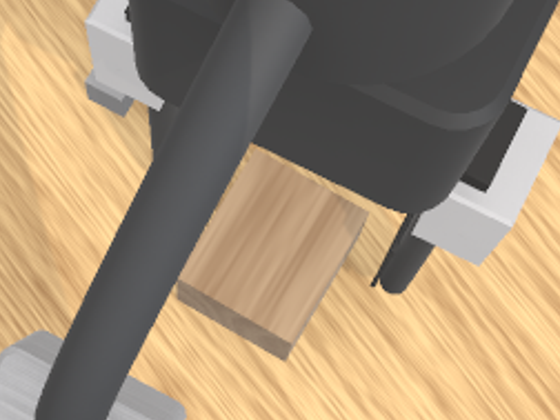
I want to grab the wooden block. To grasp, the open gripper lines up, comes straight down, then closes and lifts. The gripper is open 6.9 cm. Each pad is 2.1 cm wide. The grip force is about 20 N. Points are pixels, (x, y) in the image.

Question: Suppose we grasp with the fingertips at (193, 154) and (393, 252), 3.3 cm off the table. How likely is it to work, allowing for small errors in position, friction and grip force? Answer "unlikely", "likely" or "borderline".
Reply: unlikely
